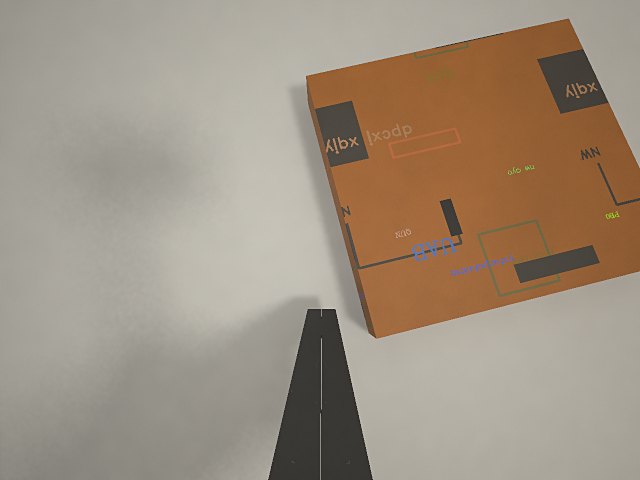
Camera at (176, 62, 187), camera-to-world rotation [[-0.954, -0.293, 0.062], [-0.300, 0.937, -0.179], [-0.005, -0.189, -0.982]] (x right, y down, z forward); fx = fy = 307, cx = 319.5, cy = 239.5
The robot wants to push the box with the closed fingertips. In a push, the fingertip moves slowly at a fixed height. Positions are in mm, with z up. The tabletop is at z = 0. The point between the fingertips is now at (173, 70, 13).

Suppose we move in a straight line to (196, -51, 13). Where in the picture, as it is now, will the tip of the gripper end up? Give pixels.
(344, 115)

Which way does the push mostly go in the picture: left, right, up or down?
up

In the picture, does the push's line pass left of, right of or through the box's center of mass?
Left of it

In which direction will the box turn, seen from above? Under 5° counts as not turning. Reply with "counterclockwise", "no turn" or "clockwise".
clockwise
